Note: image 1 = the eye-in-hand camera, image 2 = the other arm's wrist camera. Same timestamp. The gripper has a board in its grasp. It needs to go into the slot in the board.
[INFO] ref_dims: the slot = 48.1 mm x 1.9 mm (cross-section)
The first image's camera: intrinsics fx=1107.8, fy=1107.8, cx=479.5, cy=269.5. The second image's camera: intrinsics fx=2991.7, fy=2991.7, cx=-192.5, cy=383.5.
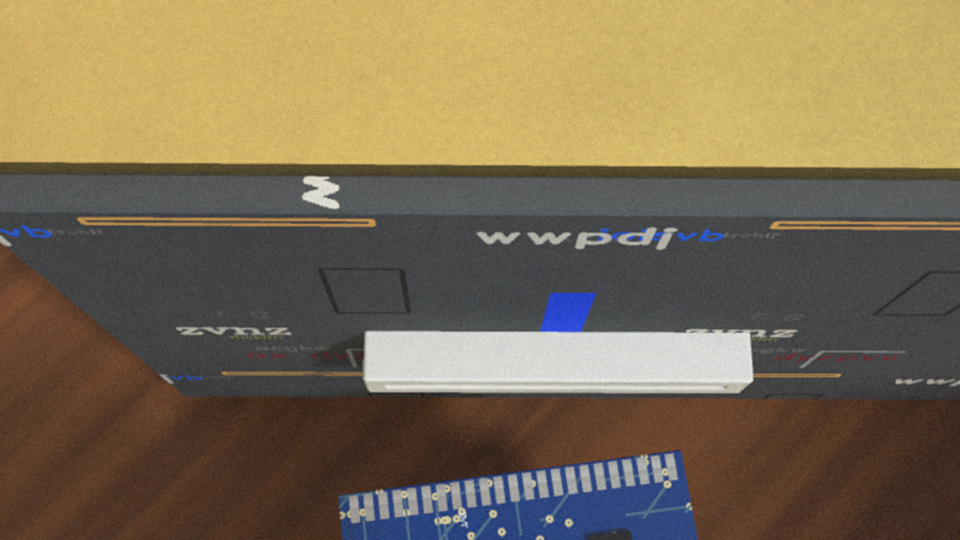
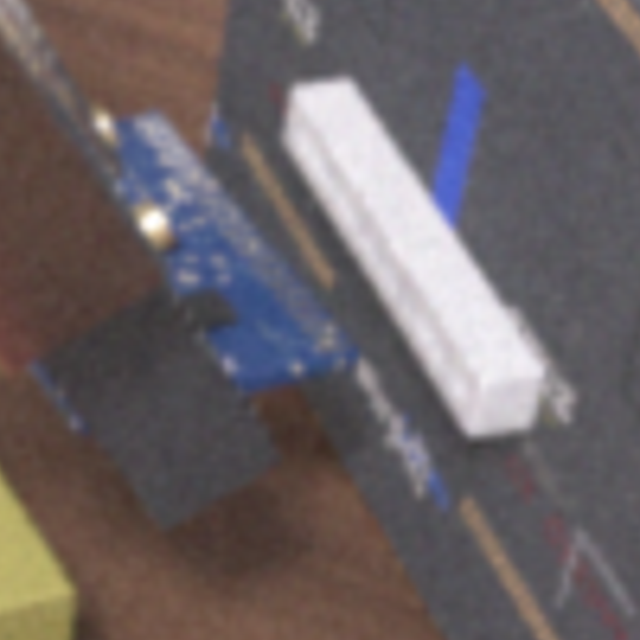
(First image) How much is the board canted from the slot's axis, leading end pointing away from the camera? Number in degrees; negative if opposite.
-1

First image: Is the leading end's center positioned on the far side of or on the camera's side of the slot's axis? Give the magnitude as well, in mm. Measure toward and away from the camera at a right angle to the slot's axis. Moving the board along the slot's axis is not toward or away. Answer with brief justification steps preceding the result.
The first image: leading end at [510, 472], slot at [556, 387]
The second image: leading end at [254, 231], slot at [376, 253]
Let g be the gap along the axis, d the offset away from the first image's camera, and s the offset to the right in the first image
s ≈ -6.6 mm
In the first image it looks 11.7 mm out along the axis: 0.98 g + 0.21 d = 11.7
In the second image it looks -4.4 mm across the axis (down is positive): 0.79 d + 0.61 s = -4.4
Solving: g = 12.0 mm, d = -0.5 mm
Final answer: Camera's side, 0.5 mm

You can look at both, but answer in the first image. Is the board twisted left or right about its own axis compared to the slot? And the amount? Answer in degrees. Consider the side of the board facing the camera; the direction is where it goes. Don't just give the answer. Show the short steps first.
Across its leading end, its midline runs from [342, 495] to [676, 450]
Matched to the slot, that would run from [342, 494] to [676, 451]
So it's rolled about 1° left
Final answer: Left, 1 degree

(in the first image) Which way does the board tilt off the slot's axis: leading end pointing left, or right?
Left
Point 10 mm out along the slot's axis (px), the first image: [558, 457]
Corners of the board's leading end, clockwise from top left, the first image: [341, 494], [677, 449], [675, 451], [343, 495]
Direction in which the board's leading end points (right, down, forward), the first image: [-0.13, -0.94, 0.30]
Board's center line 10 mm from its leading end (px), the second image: [175, 250]
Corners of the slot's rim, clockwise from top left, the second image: [299, 123], [465, 383], [462, 397], [296, 136]
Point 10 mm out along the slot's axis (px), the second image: [293, 265]
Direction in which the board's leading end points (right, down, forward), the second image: [0.93, -0.23, 0.30]
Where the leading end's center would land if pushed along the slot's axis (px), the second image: [353, 217]
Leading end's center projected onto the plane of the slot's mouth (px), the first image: [509, 387]

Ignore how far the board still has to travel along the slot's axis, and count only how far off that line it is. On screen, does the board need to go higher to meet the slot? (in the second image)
No
